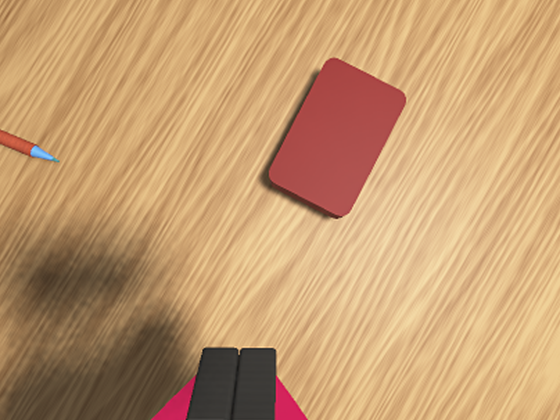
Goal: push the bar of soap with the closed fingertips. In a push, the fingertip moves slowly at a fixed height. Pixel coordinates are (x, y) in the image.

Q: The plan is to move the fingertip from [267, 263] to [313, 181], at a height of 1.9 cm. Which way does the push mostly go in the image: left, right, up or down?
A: up

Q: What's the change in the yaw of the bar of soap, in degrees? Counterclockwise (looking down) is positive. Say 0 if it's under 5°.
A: 0
